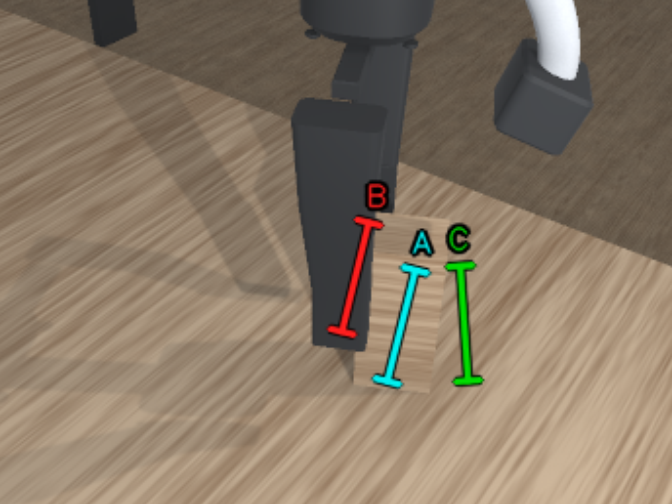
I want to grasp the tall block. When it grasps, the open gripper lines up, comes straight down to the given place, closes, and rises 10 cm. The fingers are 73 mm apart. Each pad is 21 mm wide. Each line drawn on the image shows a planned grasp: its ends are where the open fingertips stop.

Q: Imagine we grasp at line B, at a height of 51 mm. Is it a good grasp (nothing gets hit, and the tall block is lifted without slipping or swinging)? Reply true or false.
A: true
